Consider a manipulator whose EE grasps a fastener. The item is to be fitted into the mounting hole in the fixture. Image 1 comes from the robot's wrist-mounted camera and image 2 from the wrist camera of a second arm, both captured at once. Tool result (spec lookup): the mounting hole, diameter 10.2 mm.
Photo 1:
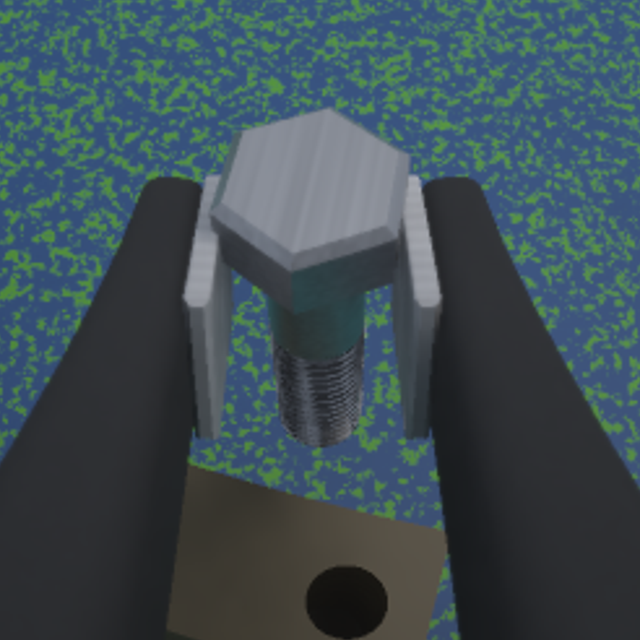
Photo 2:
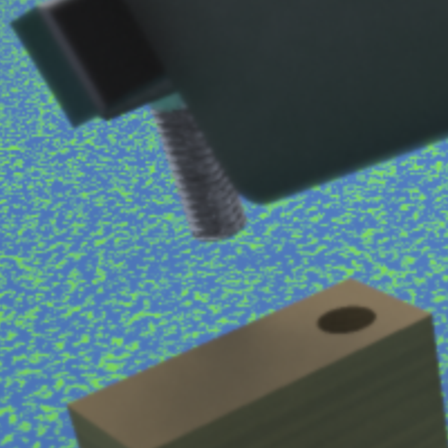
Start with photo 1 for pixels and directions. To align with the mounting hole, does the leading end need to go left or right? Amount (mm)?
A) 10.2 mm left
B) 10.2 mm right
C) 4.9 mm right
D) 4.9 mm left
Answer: B
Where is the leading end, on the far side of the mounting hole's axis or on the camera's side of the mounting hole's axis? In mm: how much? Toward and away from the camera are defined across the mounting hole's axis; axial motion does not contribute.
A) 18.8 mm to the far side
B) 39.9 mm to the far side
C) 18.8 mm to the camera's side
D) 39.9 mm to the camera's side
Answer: A
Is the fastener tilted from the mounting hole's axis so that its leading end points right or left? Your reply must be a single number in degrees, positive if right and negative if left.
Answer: 5.6
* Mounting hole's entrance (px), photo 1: (346, 602)
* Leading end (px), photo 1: (320, 412)
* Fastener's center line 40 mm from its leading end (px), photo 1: (313, 231)
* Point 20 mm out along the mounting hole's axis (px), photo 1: (365, 566)
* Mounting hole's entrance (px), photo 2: (346, 319)
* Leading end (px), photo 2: (219, 229)
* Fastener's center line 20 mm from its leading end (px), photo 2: (185, 119)
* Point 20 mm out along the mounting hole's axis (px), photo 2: (328, 211)
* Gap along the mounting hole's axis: 15.2 mm
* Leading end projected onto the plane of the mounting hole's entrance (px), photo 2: (236, 309)
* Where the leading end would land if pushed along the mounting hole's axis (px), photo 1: (311, 454)
